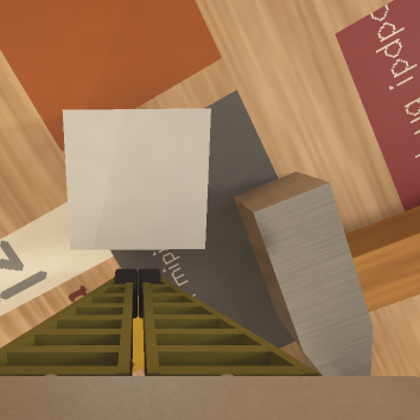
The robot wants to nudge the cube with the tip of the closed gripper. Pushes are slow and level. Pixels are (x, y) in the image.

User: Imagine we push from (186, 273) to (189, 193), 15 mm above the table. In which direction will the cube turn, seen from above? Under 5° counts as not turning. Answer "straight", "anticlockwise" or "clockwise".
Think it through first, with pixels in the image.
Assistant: In the image, it goes mostly up.
The center of mass is at (137, 172).
The push's line passes right of the center of mass.
Pushing up, right of the center of mass, turns it counterclockwise.
Answer: anticlockwise
